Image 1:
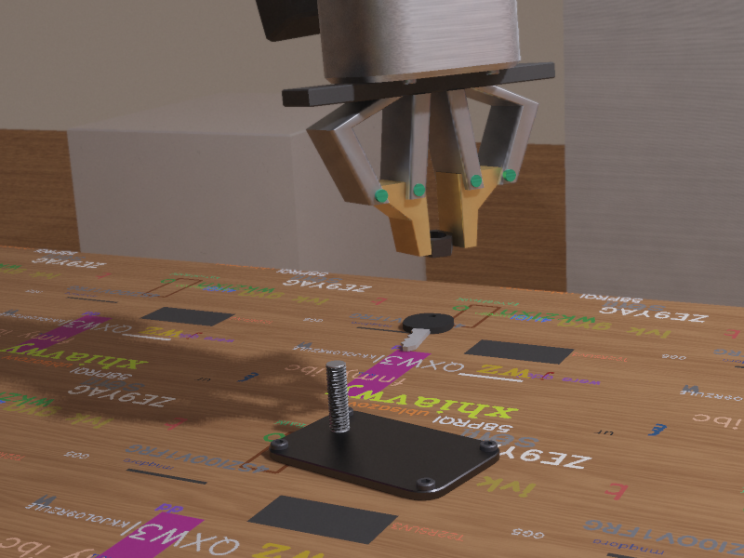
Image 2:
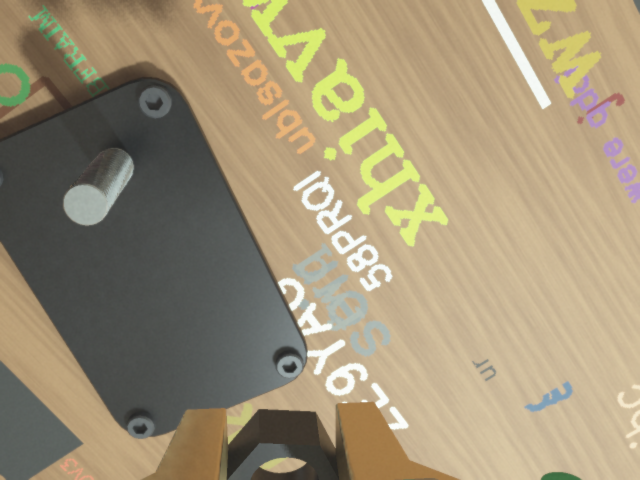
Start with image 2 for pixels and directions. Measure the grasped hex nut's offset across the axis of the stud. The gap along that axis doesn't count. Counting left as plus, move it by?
38 mm
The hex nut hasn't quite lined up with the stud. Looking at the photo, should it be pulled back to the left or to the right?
It should be pulled back to the left.
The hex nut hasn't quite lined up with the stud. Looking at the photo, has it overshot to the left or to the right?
It has overshot to the right.
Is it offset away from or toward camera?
Away
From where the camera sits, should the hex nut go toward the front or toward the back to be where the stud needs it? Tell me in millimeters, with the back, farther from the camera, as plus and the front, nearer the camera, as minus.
-10 mm
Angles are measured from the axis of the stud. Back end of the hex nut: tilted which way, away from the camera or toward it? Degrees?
Away from the camera, 4°
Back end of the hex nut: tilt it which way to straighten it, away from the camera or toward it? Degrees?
Toward the camera, 4°
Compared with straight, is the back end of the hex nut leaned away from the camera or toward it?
Away from the camera
